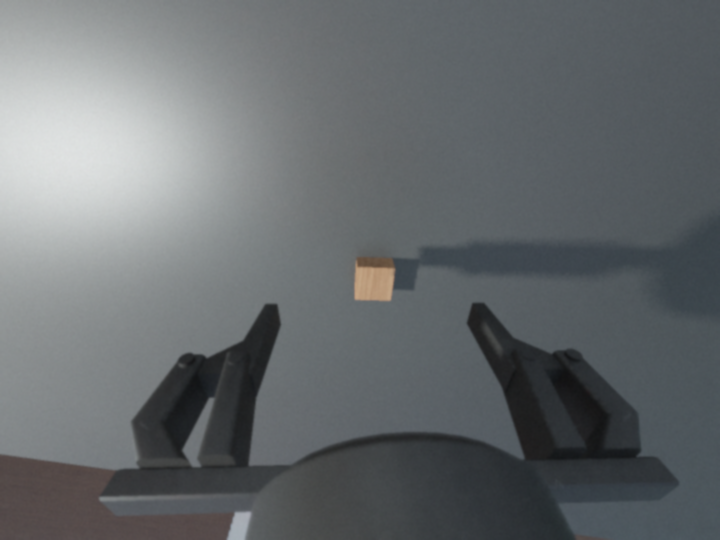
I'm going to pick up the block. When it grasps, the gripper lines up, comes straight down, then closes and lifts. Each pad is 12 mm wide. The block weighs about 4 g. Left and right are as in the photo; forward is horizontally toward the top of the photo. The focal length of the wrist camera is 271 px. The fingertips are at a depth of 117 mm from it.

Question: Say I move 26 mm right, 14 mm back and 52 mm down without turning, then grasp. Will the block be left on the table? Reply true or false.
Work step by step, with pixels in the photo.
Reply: Open fingertips: [344, 276] and [474, 276]
Their height above the table: 6 mm
Way in: clear.
The fingers overlap it by 7 mm from their tips.
Width at the pads: 21 mm
Once gripped, the pads press on it head-on.
Weight: about 4 g
Center of mass: [373, 278], 1 mm horizontally from the middle of where it's gripped
The pads can hold that.
Answer: false

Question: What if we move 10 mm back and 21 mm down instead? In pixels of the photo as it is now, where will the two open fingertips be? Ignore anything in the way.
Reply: [292, 303] and [449, 302]

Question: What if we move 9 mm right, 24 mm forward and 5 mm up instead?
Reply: [290, 271] and [510, 270]
